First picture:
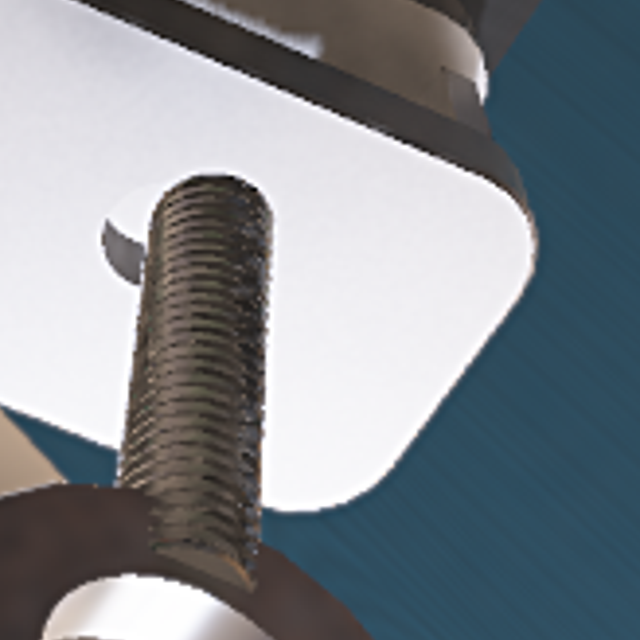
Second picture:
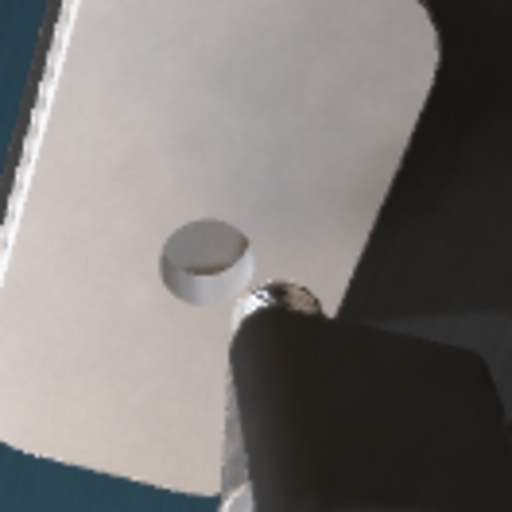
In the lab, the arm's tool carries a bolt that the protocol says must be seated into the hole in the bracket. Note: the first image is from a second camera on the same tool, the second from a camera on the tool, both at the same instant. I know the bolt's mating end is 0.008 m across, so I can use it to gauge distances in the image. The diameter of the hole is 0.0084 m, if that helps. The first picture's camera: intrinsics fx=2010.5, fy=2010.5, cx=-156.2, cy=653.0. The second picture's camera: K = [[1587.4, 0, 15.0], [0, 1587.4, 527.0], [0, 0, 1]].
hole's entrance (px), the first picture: [164, 237]
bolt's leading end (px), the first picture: [212, 224]
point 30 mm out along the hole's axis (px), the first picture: [177, 510]
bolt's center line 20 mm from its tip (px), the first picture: [194, 422]
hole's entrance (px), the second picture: [206, 263]
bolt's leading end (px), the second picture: [278, 322]
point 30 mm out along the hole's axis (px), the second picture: [215, 443]
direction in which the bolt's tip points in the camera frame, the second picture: [0.14, -0.50, 0.85]
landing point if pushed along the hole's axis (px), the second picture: [273, 280]
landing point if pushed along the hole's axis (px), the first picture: [206, 162]

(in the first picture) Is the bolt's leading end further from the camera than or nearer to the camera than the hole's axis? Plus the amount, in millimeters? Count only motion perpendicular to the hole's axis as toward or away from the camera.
5 mm nearer

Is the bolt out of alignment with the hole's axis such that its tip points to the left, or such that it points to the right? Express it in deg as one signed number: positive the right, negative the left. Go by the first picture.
5

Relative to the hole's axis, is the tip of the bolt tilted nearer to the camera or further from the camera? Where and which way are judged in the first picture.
nearer

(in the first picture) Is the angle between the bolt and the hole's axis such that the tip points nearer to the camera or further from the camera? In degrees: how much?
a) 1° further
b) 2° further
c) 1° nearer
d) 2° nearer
d

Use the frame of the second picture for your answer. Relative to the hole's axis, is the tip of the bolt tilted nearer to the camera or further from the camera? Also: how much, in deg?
5° further
